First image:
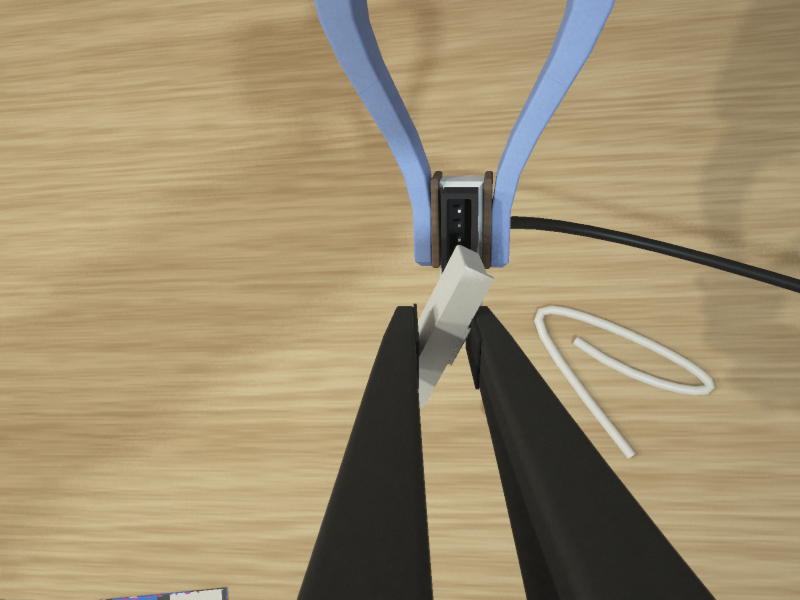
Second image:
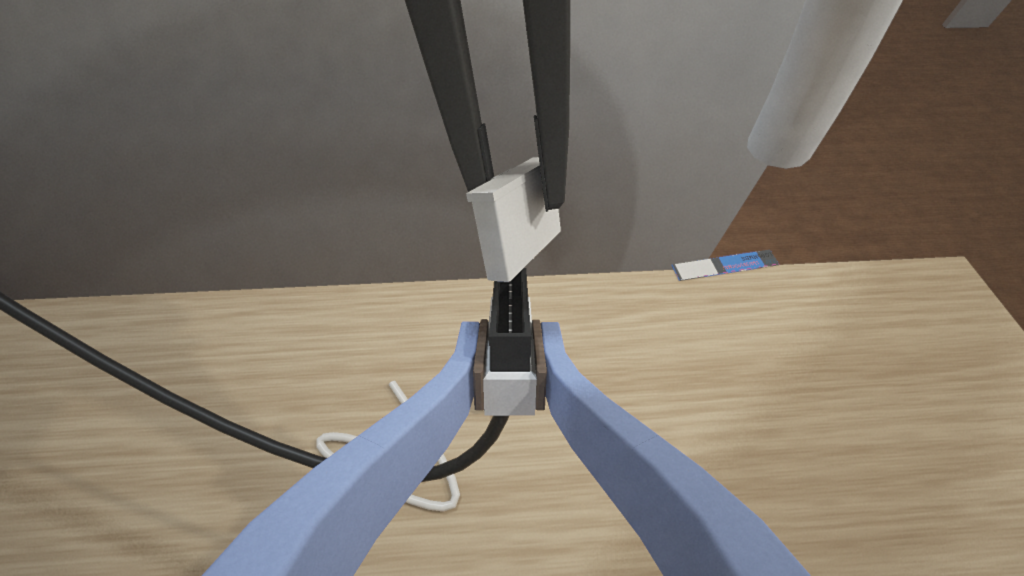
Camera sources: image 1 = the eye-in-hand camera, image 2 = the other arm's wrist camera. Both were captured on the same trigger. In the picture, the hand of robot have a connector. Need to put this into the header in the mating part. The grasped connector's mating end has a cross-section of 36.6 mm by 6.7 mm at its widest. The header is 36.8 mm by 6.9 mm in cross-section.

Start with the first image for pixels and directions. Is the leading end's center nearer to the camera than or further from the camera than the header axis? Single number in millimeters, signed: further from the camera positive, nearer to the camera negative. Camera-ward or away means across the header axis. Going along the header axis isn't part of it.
10.8

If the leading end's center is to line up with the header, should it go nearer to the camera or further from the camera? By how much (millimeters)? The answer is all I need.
Nearer, 10.8 mm

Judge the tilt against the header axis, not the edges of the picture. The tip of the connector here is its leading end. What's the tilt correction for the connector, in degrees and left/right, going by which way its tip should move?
9° right

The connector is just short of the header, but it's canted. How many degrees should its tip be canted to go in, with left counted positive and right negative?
-9°

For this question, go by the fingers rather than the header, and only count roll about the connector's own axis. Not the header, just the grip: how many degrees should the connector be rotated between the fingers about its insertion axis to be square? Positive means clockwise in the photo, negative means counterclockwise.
-25°

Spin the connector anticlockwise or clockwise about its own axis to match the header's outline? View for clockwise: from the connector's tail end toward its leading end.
Anticlockwise
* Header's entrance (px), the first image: [458, 263]
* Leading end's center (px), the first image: [438, 306]
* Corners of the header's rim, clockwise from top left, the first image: [446, 198], [471, 199], [470, 323], [446, 322]
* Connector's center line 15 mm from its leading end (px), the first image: [442, 327]
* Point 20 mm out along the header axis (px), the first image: [453, 285]
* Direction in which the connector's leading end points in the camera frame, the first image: [0.00, -0.35, 0.94]
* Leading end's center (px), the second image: [527, 253]
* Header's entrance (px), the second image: [510, 296]
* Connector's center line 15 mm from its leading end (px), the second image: [520, 202]
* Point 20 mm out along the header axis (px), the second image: [510, 227]
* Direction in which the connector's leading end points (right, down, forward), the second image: [0.15, 0.88, 0.44]
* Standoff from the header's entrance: 8.9 mm
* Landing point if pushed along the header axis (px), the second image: [527, 281]
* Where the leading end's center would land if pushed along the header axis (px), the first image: [441, 295]

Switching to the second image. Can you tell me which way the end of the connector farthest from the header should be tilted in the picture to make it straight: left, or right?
Right

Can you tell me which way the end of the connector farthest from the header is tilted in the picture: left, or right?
Left
